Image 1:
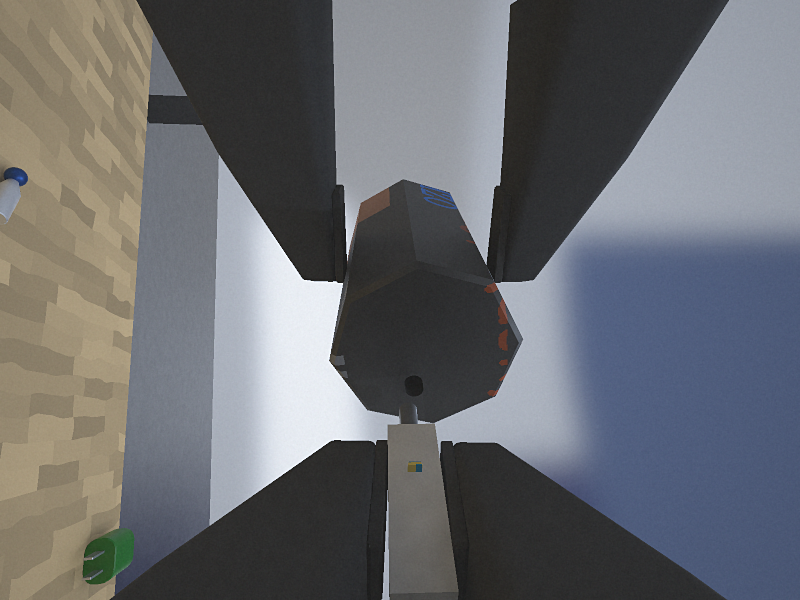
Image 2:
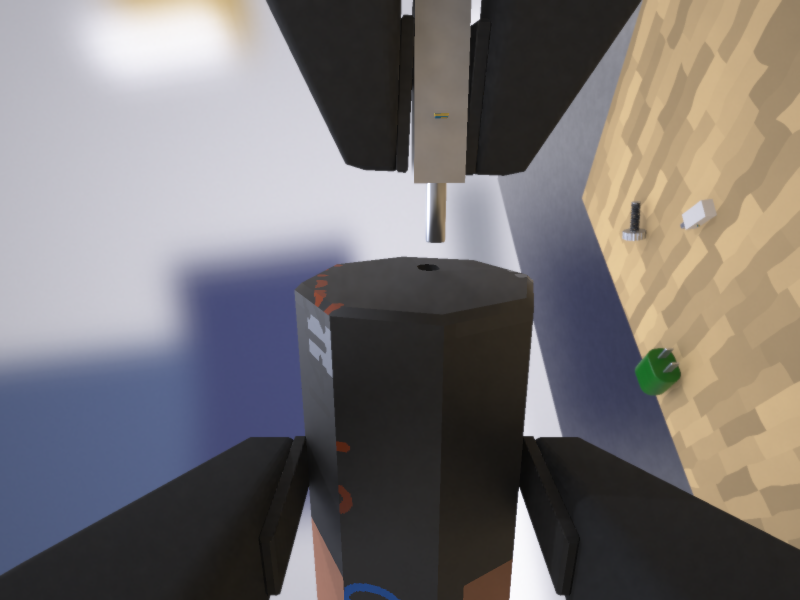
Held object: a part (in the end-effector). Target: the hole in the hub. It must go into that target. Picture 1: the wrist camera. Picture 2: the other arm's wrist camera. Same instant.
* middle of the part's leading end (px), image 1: (407, 411)
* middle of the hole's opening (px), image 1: (413, 386)
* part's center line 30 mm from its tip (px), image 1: (419, 576)
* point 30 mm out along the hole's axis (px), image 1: (427, 533)
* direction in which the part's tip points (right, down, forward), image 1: [-0.03, -0.47, 0.88]
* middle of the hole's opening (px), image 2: (428, 267)
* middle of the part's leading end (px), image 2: (435, 240)
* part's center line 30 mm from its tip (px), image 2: (438, 37)
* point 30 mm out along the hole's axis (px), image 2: (430, 63)
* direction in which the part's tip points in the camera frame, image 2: [0.00, 0.96, 0.29]
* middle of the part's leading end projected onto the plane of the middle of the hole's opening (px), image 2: (434, 263)
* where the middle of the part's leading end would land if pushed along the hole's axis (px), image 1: (406, 397)

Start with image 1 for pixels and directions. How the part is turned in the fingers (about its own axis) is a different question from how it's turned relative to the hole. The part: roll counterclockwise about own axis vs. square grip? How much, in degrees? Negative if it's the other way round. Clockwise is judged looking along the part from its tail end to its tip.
+0.2

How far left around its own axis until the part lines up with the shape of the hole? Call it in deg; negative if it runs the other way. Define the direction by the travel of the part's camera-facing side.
+6.8

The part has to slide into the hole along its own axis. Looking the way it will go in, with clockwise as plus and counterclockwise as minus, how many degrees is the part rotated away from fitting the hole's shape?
+6.8°

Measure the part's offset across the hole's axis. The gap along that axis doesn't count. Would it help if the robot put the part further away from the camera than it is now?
No

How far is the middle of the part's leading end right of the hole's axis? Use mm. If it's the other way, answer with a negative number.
-1.5

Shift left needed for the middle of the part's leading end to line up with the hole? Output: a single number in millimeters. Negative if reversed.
-1.5

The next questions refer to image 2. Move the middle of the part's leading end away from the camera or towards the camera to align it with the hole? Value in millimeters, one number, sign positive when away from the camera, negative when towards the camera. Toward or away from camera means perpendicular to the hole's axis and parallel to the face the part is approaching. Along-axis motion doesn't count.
-2.9

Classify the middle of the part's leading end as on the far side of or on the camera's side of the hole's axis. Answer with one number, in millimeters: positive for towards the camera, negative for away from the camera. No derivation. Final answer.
-2.9
